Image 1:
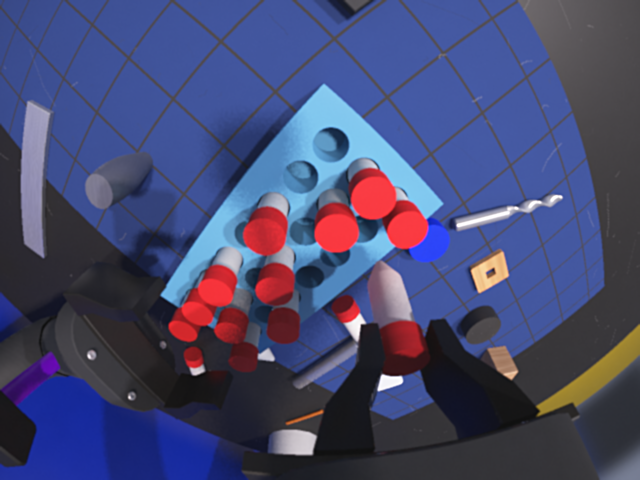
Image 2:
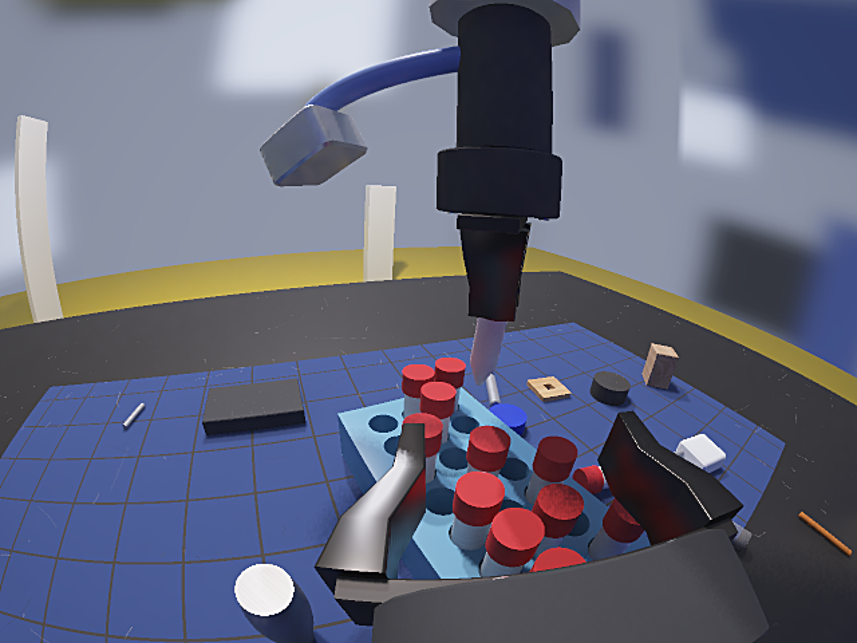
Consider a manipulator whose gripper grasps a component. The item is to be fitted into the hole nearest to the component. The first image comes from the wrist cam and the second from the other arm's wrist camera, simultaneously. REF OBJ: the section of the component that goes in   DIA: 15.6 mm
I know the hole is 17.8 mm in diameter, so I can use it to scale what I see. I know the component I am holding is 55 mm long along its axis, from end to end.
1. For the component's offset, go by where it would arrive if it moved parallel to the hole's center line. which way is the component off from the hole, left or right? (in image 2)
right
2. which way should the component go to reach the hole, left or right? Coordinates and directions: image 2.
left
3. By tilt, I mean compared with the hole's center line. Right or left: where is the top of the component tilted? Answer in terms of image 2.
right
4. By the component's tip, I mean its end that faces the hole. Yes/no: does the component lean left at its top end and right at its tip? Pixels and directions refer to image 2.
no
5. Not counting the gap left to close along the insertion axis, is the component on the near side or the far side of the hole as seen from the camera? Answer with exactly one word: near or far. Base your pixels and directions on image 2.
far
